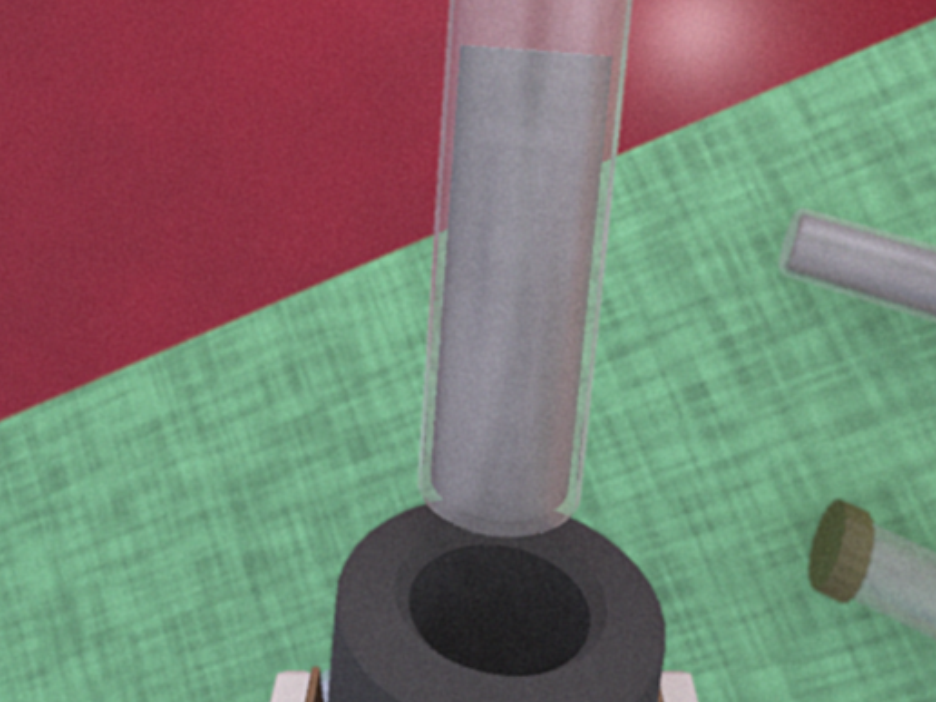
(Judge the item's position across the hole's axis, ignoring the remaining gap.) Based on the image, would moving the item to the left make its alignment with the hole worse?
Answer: Yes

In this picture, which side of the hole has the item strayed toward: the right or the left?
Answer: It has strayed toward the left.

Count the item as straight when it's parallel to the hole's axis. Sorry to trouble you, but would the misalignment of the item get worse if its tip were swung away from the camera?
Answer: Yes

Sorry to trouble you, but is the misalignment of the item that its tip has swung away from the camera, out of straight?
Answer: Yes

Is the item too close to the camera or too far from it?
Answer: Too far
